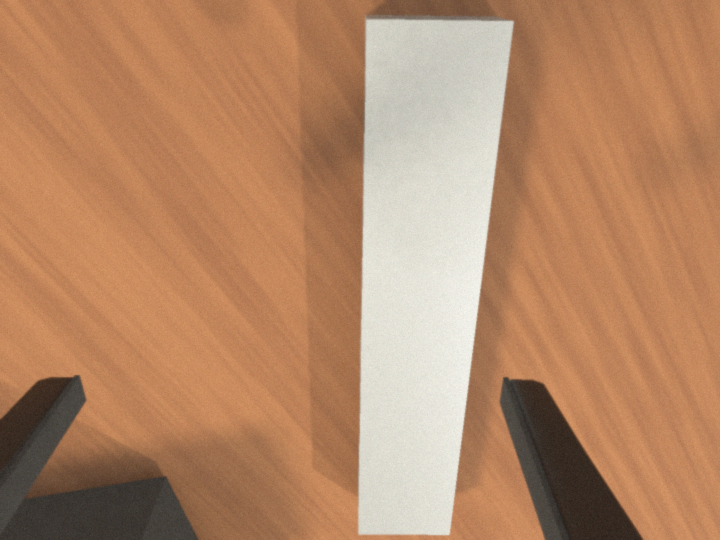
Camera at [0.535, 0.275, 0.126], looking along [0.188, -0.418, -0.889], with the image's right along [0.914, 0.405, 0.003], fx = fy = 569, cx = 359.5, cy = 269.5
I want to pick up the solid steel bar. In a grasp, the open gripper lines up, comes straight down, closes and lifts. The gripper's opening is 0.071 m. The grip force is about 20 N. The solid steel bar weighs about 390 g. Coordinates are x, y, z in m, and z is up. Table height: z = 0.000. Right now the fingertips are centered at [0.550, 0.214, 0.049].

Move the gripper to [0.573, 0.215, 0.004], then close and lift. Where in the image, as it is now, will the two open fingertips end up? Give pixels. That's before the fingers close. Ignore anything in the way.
[256, 292] and [542, 294]

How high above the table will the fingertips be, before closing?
0.004 m

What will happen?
It's held firmly, and lifts cleanly.

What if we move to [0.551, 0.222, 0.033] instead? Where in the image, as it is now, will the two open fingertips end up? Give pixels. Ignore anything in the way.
[136, 302] and [509, 304]

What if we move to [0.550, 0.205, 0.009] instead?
[148, 304] and [446, 306]
